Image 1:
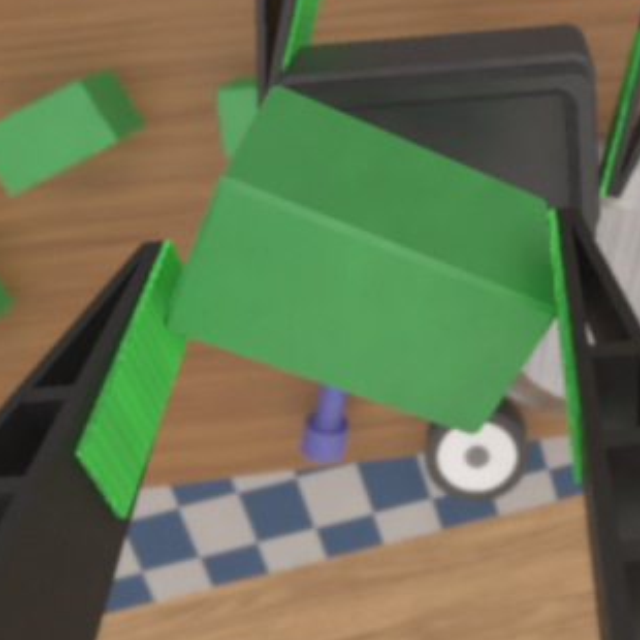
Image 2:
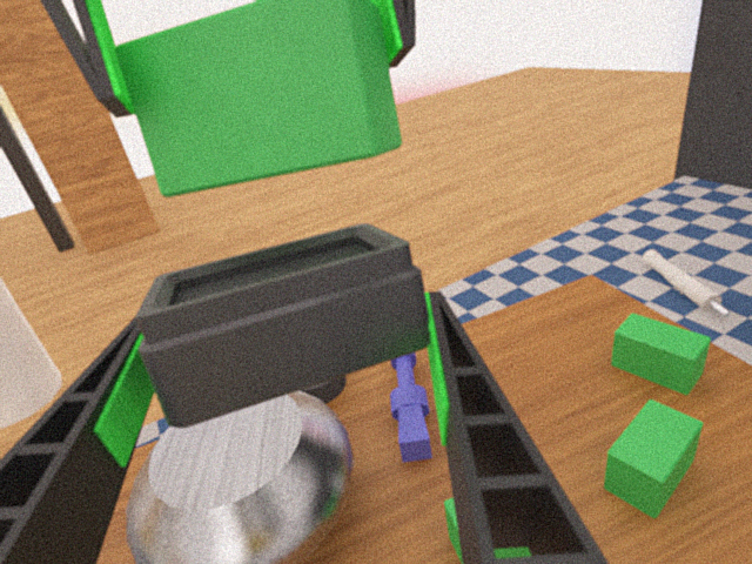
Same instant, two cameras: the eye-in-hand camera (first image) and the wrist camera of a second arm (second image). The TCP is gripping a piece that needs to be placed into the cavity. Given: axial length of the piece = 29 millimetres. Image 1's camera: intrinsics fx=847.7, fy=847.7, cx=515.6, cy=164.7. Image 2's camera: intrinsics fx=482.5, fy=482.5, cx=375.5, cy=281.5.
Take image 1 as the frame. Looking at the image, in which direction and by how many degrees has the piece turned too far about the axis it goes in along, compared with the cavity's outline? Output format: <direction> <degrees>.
clockwise 32
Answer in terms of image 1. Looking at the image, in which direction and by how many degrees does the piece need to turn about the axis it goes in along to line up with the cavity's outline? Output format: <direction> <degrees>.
counterclockwise 32
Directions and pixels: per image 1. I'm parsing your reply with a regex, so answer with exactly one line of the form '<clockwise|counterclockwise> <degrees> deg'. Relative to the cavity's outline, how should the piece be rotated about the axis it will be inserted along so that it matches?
counterclockwise 32 deg
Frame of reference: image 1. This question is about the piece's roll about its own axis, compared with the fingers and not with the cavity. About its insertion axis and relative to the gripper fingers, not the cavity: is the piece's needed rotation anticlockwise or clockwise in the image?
anticlockwise
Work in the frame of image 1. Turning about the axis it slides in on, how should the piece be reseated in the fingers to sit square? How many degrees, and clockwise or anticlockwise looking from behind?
32 degrees anticlockwise
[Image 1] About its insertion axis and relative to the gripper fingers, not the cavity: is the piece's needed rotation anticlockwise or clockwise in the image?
anticlockwise
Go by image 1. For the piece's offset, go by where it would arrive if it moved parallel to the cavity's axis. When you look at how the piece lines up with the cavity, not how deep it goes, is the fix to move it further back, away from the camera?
Yes
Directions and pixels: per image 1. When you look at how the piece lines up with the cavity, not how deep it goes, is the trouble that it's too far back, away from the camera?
No
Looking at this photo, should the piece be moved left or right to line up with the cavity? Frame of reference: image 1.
It should be moved right.
